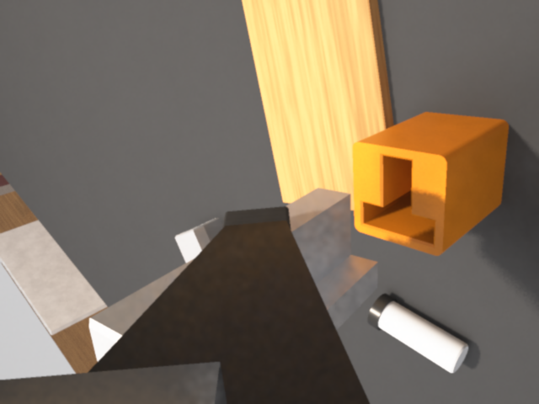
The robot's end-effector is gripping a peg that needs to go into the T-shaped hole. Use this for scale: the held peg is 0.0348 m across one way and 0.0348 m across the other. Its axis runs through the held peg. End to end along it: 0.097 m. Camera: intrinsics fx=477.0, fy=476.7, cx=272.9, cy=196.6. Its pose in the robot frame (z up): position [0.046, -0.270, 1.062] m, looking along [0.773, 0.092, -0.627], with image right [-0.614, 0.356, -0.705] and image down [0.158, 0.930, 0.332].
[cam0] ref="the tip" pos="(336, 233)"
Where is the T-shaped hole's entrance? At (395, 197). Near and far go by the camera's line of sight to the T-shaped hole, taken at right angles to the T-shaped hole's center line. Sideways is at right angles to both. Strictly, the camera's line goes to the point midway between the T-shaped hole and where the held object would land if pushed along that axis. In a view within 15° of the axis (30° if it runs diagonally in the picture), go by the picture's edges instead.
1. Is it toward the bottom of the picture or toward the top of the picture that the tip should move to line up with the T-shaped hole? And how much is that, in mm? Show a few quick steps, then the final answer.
Tip at (336, 233), T-shaped hole at (395, 197)
Gap along the axis ≈ 40.5 mm
Pushed straight in, it lands at (395, 197)
Its miss has a component of 0.4 px toward the top of the picture
Scale that way ≈ 2.37 px/mm
Offset = 0.4 / 2.37 = 0.2 mm
Answer: down, 0.2 mm

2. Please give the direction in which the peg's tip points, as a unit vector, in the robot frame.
[0.14, -0.02, -0.99]

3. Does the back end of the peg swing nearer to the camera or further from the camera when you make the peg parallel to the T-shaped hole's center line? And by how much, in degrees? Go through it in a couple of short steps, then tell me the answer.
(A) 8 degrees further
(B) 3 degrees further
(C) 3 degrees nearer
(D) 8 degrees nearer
Tip at (336, 233)
20 mm back along its center line: (306, 255)
If it were straight, that would be at (300, 255)
The difference has a component of 4.9 px nearer to the camera
At about 1.82 px/mm, that's 4.9 / 1.82 = 2.7 mm
Its back end leans asin(2.7 / 20) = 8° that way, so its tip points further from the camera
Answer: A

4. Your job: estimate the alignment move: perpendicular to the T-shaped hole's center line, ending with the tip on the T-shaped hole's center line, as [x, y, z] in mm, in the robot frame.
[0.0, 0.2, 0.0]

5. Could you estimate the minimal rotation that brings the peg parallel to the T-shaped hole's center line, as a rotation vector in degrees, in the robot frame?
[1, 8, 0]
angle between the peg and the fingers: 38 degrees
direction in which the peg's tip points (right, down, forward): [0.60, -0.32, 0.73]
